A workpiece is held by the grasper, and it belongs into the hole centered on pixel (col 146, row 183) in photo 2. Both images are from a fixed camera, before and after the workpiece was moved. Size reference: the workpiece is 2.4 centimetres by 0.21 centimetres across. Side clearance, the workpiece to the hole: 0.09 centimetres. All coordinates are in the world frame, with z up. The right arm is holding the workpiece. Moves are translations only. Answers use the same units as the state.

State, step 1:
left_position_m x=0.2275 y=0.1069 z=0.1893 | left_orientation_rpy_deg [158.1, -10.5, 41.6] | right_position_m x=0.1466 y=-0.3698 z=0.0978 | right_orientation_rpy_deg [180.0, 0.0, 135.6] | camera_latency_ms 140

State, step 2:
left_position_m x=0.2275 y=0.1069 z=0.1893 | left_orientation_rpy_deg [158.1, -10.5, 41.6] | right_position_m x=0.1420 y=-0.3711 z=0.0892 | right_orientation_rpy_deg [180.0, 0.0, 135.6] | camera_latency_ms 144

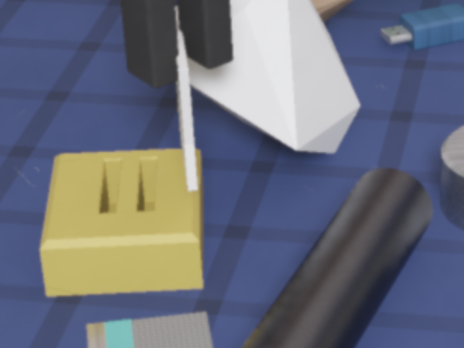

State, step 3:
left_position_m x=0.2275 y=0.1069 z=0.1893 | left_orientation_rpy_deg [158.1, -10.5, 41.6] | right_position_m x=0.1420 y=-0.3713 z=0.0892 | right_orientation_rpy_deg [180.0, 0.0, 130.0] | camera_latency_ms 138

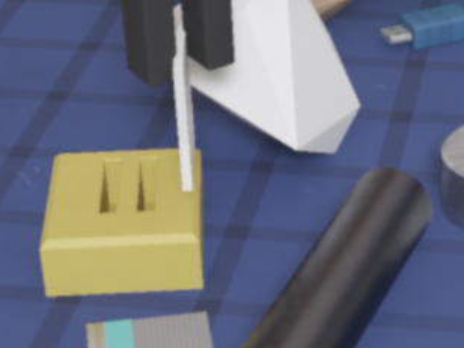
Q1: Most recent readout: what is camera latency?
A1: 138 ms
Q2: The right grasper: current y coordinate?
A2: -0.3713 m
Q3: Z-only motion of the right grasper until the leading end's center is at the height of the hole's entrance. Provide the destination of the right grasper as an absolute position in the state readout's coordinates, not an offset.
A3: x=0.1420 y=-0.3713 z=0.0852
